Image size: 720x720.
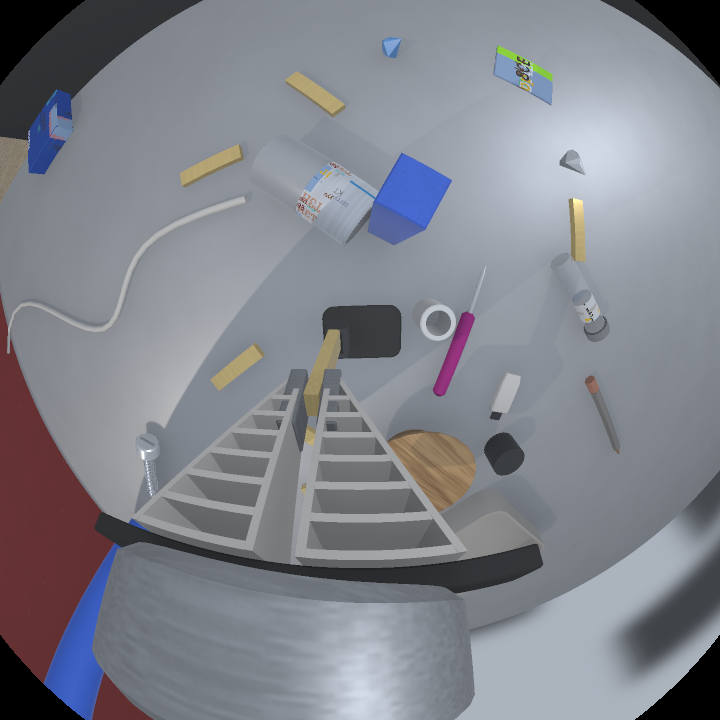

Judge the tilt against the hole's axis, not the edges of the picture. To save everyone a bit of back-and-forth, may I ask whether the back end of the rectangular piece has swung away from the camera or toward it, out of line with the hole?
Away
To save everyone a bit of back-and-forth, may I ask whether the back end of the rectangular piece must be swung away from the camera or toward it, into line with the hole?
Toward
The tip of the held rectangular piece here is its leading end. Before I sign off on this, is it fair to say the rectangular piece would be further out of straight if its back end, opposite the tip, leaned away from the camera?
Yes
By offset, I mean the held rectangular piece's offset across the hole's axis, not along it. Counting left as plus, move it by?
-1.6 mm
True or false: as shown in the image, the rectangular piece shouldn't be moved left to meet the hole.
True
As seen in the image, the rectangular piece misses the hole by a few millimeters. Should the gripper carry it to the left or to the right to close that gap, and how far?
To the right, 1.6 mm
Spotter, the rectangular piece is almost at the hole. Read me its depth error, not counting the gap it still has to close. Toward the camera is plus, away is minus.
+5.0 mm
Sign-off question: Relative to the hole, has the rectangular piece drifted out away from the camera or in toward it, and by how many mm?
In toward the camera, 5.0 mm
